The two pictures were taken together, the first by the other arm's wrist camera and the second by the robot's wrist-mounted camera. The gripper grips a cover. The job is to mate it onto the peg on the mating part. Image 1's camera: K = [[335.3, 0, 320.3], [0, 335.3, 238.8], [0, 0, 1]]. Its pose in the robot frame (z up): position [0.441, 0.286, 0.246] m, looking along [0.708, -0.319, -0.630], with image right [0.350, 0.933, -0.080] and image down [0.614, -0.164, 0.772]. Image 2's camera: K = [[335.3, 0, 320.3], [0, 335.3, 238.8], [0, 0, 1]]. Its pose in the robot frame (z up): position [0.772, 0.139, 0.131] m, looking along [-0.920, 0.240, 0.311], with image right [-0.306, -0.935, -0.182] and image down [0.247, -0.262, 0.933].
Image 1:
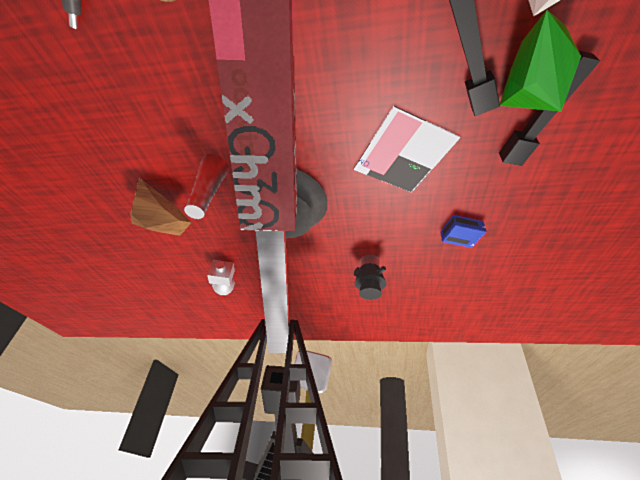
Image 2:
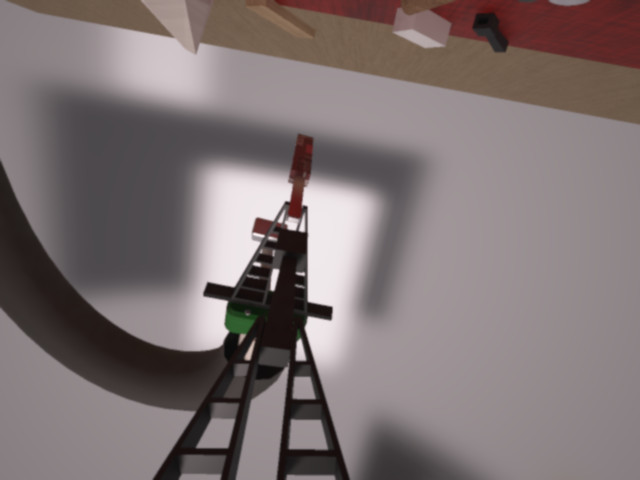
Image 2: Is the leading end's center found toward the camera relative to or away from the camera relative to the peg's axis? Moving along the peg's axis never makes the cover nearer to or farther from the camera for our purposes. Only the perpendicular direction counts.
toward

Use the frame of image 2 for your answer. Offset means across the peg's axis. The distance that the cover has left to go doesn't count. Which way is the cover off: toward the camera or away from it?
Toward the camera, 1.7 mm.

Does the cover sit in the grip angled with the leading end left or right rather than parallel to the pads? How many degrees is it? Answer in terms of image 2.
right, 1°

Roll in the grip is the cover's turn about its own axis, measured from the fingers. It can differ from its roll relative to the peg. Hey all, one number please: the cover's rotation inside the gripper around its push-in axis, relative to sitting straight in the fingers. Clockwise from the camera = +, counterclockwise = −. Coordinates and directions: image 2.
9°

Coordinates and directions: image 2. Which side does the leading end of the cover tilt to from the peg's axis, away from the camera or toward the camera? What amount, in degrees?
0°

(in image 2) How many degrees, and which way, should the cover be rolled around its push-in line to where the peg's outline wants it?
4° clockwise.

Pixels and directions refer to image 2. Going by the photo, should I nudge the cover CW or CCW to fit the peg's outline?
Nudge it 4° CW.

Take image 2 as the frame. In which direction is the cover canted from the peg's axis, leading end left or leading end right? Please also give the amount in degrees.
right, 1°
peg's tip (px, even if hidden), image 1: [279, 349]
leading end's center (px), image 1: [280, 378]
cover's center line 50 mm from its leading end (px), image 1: [285, 427]
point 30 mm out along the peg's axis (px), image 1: [282, 387]
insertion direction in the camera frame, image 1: [0.02, -0.81, -0.58]
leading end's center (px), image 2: [292, 239]
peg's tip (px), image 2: [293, 220]
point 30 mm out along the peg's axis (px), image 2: [289, 246]
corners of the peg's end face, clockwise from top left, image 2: [288, 217], [298, 219], [297, 222], [288, 220]
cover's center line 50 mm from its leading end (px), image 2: [283, 297]
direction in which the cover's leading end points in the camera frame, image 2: [0.02, -0.56, 0.83]
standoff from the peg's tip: 25.1 mm
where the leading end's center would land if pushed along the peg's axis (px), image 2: [295, 218]
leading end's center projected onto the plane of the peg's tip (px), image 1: [278, 346]

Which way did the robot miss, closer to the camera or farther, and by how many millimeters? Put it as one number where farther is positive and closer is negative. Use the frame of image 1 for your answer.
+2.0 mm

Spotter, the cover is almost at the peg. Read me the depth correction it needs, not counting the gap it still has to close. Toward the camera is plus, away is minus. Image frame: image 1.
+2.0 mm
